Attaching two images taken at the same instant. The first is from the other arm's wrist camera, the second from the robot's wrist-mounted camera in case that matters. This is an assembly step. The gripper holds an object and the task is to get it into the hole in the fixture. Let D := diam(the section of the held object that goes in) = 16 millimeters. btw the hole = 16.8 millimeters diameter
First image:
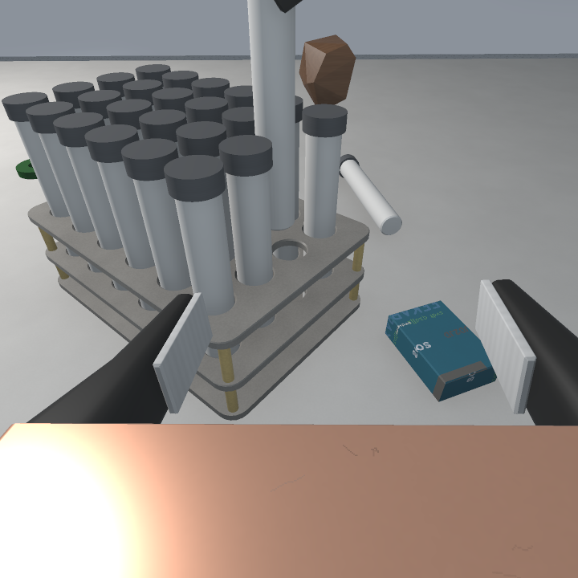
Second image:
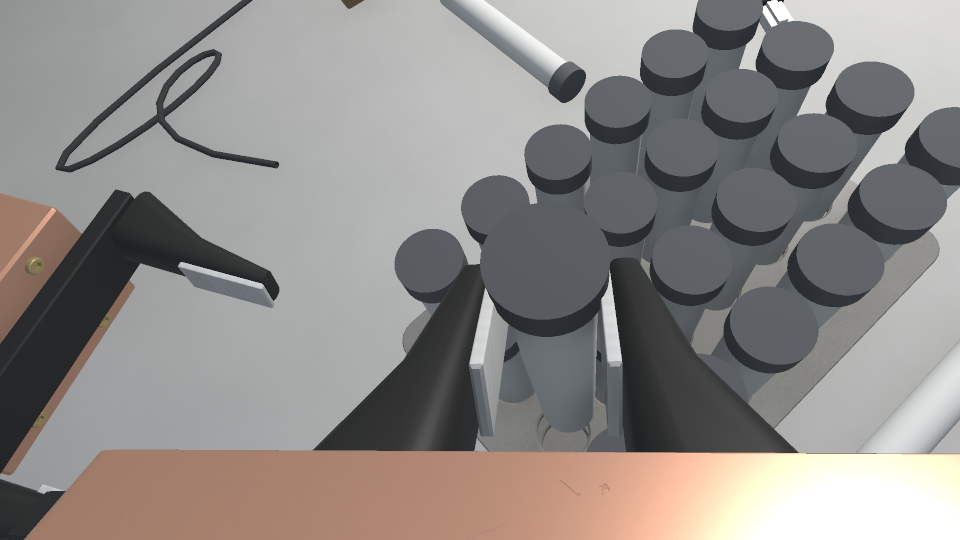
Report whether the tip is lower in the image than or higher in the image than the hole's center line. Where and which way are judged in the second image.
Higher
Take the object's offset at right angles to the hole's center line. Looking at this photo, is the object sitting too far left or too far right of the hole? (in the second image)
It's sitting too far right.
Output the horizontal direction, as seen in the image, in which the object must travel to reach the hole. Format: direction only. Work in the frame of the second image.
left
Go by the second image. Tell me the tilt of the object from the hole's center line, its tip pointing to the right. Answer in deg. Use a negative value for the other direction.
0
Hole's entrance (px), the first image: [289, 249]
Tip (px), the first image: [277, 222]
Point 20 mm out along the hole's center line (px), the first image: [289, 212]
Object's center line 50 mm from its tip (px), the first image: [274, 110]
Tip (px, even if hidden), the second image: [568, 406]
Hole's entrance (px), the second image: [562, 431]
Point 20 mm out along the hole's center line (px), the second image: [559, 419]
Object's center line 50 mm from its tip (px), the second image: [560, 361]
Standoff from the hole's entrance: 13.9 mm
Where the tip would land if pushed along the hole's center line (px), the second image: [569, 415]
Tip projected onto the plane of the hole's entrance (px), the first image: [278, 247]
